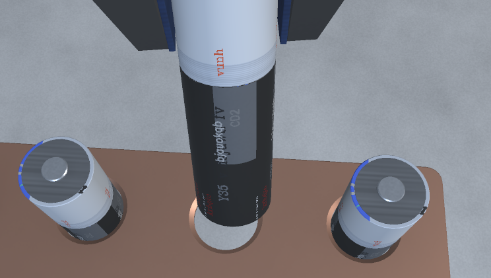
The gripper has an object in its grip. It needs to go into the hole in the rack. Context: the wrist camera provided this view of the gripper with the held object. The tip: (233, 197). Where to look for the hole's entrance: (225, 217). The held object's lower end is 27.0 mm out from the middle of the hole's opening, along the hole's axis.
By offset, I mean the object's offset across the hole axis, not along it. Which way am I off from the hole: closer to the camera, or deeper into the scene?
Closer to the camera.
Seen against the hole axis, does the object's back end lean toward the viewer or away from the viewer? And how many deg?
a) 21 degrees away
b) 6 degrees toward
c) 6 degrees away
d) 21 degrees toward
a
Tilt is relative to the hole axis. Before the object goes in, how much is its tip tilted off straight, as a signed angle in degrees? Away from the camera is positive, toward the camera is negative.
-21°
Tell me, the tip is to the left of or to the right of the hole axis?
Right
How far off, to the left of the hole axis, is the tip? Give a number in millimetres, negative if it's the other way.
-3.1
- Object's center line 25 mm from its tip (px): (230, 133)
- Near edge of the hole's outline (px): (229, 248)
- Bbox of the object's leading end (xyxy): [196, 170, 270, 227]
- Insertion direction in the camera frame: [0.02, 0.39, 0.92]
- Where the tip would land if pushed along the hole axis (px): (236, 224)
